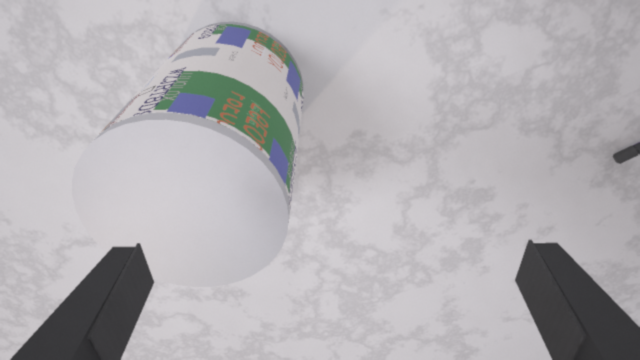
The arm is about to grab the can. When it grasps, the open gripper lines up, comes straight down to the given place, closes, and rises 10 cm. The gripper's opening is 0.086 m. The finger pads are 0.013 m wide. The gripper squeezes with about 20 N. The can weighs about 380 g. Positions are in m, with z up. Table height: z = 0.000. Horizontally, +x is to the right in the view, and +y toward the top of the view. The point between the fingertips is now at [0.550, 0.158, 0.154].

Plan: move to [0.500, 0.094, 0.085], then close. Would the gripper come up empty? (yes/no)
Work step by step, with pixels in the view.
Open fingertips: [122, 250] and [311, 248]
Their height above the table: 0.085 m
Way in: clear.
The fingers overlap it by 0.025 m from their tips.
They meet a corner or a slope.
That's too steep for friction to hold.
Answer: yes

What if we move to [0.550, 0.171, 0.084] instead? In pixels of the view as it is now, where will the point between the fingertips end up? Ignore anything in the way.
[331, 89]

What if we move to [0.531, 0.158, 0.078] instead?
[280, 114]

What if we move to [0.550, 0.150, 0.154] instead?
[331, 286]

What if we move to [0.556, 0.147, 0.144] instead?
[353, 264]

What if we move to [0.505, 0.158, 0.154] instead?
[134, 259]

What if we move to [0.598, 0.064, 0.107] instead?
[433, 337]

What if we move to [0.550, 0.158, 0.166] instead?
[332, 304]
